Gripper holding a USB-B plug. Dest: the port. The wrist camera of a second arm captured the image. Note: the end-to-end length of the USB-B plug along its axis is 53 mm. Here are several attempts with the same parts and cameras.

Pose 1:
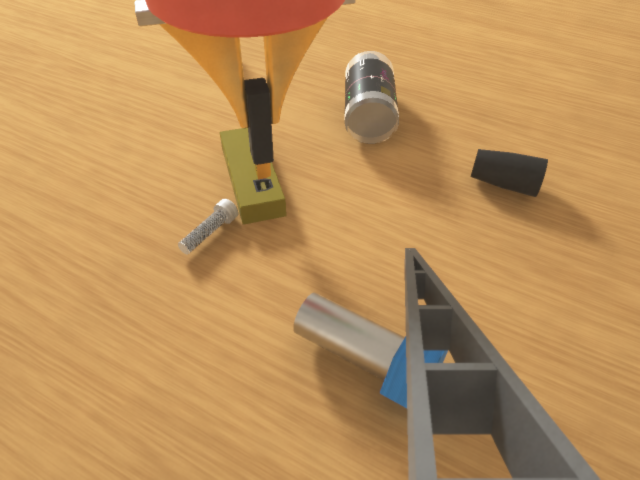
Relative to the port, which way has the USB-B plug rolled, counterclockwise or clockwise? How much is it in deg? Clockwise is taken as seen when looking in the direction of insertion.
Clockwise, 1°

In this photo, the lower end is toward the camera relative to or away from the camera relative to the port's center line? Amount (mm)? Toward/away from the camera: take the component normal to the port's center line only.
Toward, 4.4 mm

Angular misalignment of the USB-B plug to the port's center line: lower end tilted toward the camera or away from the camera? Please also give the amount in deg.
Away, 2°
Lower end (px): [263, 173]
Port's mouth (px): [263, 184]

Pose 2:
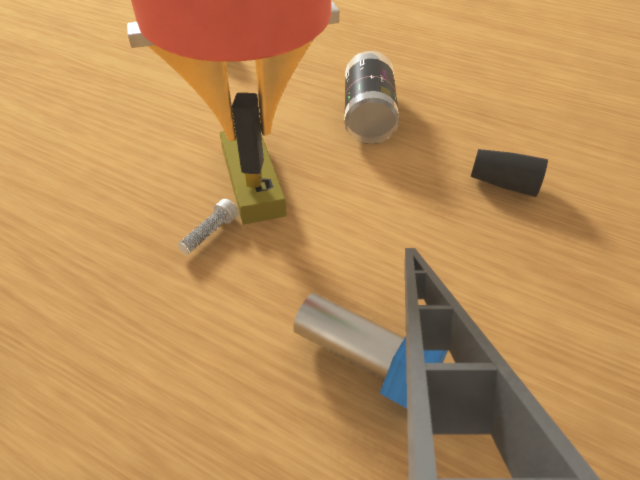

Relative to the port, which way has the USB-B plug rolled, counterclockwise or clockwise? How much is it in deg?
Clockwise, 22°

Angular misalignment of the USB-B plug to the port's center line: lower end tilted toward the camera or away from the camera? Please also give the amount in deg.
Away, 3°
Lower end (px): [254, 182]
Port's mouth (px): [263, 184]

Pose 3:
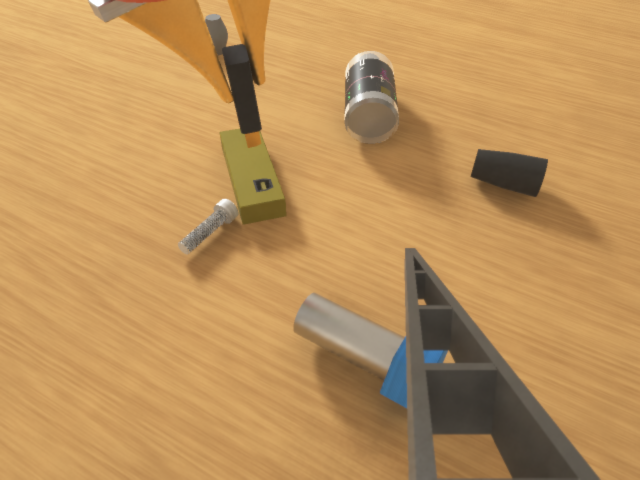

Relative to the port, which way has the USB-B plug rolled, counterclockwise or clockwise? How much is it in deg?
Clockwise, 3°

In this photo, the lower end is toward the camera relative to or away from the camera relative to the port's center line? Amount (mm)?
Away, 2.0 mm

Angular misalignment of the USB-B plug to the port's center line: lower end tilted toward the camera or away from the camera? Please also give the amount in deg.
Away, 9°
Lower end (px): [253, 141]
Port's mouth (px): [263, 184]

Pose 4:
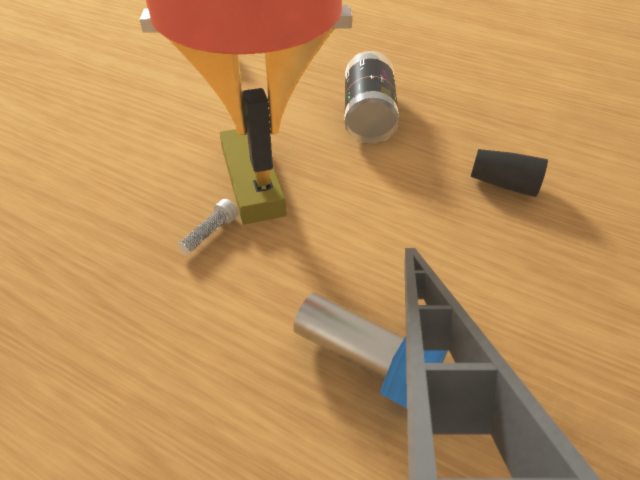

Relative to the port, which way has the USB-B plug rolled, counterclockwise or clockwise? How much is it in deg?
0°

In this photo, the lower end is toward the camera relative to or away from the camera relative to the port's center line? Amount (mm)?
0.0 mm

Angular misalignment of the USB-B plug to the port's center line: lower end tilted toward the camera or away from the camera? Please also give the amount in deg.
0°
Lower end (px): [263, 181]
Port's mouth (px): [263, 184]

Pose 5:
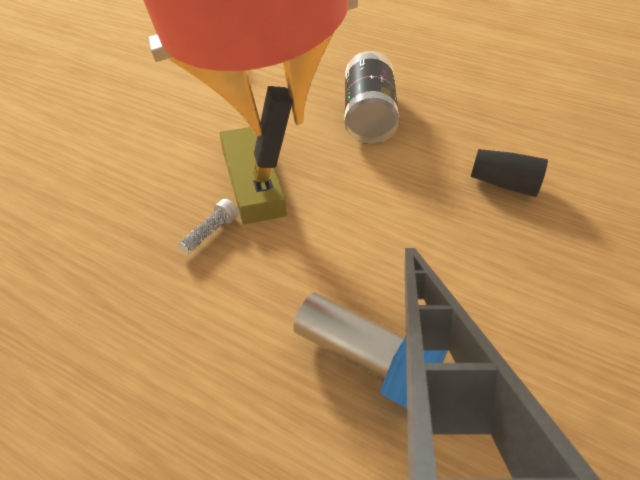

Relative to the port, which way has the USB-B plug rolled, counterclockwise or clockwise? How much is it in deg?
0°

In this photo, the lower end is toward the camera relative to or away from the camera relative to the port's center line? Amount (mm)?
Away, 1.6 mm
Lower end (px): [260, 177]
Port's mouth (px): [263, 184]

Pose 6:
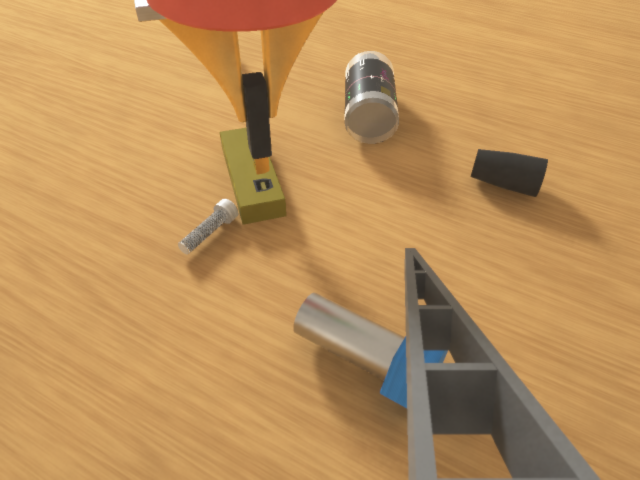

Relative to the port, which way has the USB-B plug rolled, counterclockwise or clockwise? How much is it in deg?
0°

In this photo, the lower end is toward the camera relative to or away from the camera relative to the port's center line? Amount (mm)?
0.0 mm

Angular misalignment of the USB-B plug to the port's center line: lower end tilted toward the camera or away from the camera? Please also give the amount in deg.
0°
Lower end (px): [261, 169]
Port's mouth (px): [263, 184]

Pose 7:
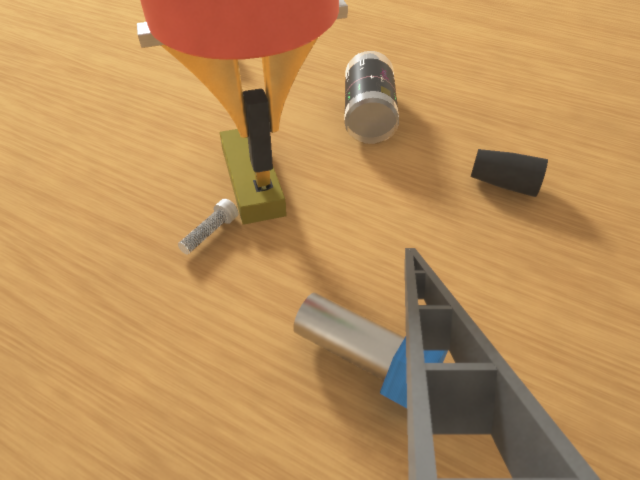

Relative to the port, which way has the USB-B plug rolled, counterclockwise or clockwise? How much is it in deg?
0°

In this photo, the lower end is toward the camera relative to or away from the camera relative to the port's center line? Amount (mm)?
0.0 mm

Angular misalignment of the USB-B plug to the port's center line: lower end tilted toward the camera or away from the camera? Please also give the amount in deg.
0°
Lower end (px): [263, 181]
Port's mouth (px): [263, 184]

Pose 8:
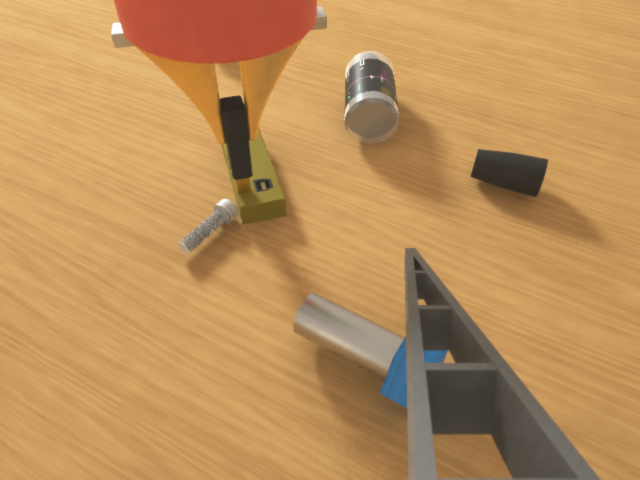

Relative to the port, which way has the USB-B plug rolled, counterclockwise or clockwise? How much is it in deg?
Counterclockwise, 1°

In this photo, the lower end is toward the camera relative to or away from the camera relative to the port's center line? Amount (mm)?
Toward, 3.2 mm

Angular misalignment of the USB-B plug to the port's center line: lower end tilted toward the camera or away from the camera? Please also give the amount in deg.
0°
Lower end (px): [243, 188]
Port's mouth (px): [263, 184]
